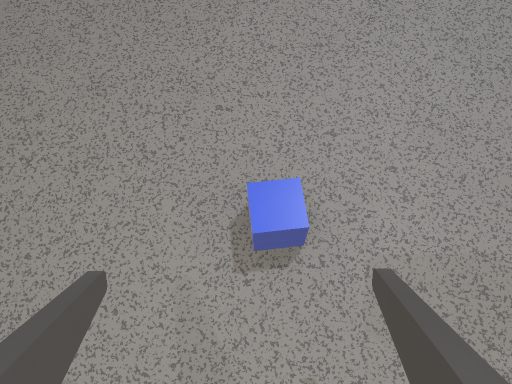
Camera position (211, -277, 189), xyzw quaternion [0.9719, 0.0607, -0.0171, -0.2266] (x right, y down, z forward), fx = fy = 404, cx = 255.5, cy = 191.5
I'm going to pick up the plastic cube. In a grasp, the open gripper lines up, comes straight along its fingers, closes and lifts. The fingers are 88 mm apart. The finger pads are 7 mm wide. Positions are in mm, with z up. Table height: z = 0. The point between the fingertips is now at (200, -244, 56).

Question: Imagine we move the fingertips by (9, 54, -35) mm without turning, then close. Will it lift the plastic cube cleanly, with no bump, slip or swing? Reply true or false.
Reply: true
